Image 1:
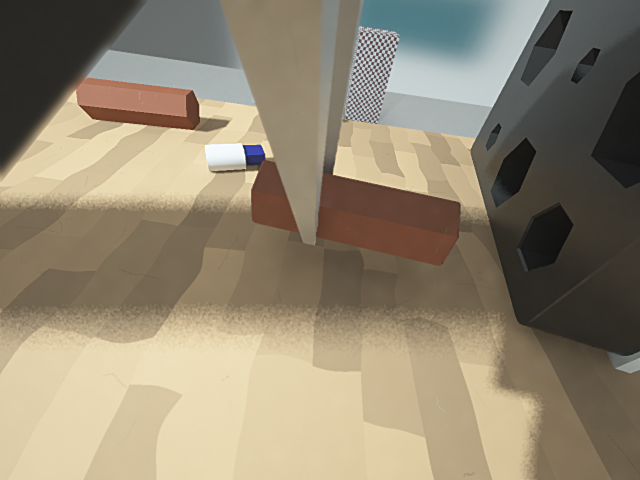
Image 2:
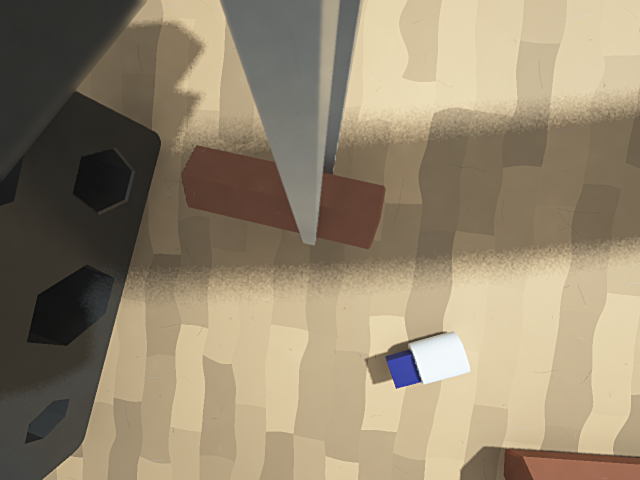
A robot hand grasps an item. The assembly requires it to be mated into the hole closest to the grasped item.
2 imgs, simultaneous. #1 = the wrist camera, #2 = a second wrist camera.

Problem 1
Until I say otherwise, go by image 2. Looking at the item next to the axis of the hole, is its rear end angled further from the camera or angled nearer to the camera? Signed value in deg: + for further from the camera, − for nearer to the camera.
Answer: -1

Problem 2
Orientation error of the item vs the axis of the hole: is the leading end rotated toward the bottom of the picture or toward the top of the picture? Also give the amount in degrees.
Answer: 5° down
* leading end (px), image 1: [445, 233]
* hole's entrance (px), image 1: [541, 238]
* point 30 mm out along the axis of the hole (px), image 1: [476, 220]
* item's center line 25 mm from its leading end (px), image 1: [391, 221]
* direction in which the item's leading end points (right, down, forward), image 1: [0.97, 0.23, -0.07]
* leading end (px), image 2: [199, 178]
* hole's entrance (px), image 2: [107, 181]
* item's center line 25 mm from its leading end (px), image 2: [248, 189]
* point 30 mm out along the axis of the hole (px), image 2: [161, 199]
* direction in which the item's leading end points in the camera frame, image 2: [-0.97, -0.23, 0.07]
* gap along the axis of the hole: 45.2 mm
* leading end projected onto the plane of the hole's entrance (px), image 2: [116, 150]
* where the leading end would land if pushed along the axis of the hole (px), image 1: [551, 262]

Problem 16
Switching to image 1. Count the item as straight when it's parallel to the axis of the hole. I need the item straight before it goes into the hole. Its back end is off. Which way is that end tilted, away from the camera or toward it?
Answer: Toward the camera.

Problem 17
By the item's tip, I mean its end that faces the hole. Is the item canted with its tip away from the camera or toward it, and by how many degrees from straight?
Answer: Tip away from the camera, 4°
